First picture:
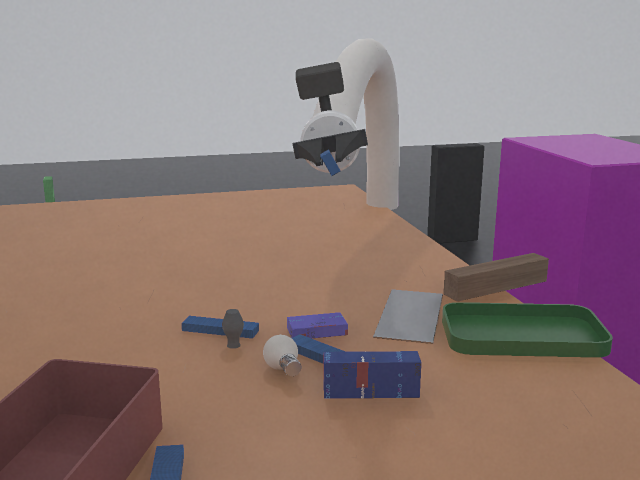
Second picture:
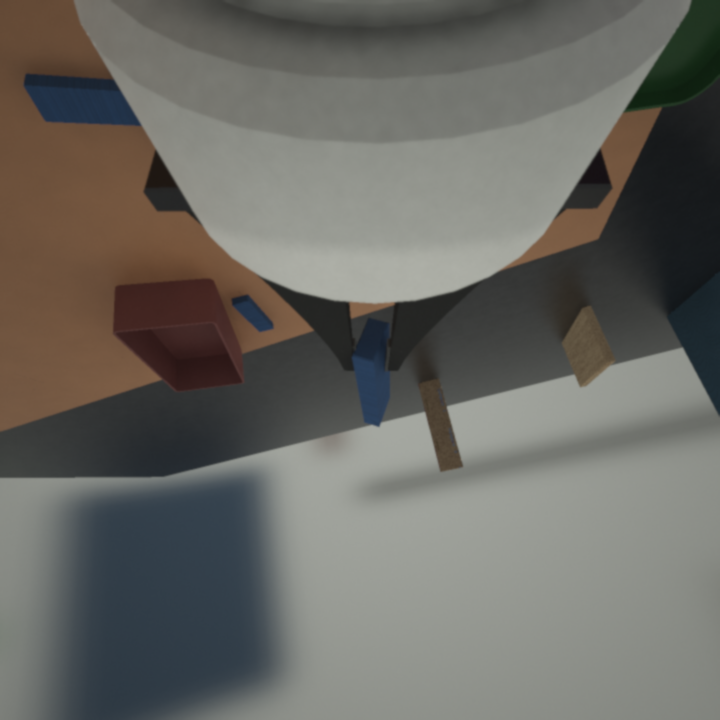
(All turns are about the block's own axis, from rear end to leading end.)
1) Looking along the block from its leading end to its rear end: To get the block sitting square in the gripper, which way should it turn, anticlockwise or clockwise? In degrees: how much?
Clockwise, 19°
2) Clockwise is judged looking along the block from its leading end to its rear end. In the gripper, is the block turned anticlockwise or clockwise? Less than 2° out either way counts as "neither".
Anticlockwise
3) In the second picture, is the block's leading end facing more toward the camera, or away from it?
Away
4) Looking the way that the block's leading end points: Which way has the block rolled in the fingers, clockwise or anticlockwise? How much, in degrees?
Clockwise, 19°
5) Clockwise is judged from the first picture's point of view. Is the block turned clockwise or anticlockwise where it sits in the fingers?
Anticlockwise
